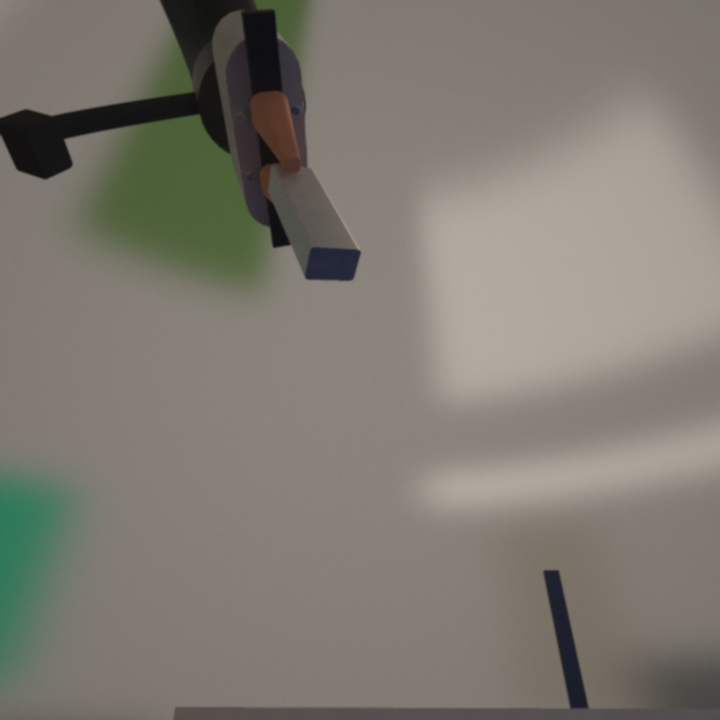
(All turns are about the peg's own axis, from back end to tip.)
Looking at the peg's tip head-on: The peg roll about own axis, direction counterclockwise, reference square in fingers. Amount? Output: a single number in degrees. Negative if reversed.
-14
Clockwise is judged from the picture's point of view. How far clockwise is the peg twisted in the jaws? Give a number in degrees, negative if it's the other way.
14
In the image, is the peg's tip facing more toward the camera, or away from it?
toward
